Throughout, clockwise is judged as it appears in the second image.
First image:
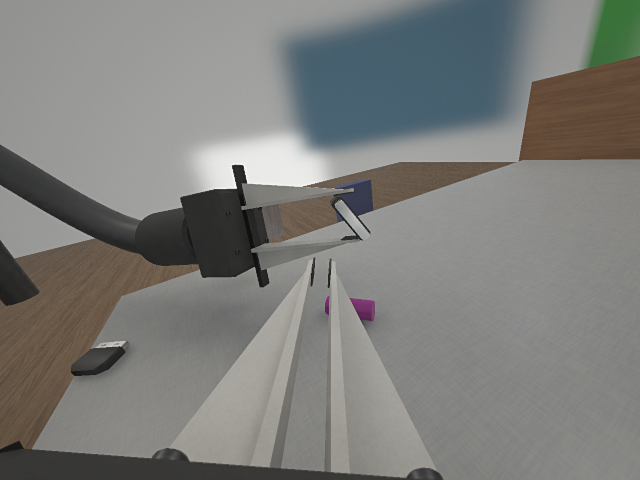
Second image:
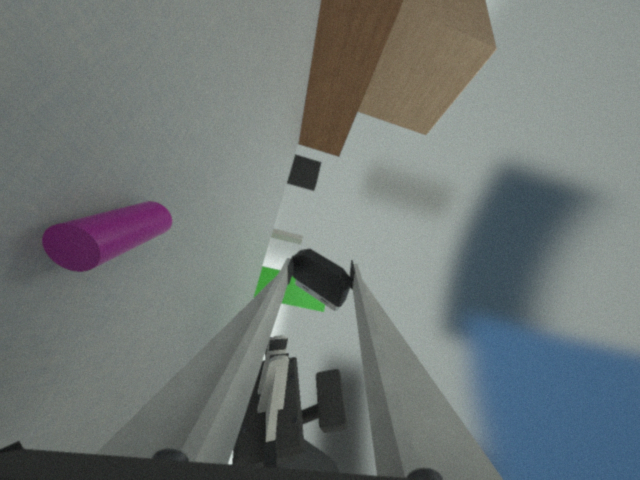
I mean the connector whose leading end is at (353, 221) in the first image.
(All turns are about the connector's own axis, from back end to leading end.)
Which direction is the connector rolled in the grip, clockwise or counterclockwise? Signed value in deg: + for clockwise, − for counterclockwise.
31.0
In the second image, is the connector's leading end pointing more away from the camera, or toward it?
away
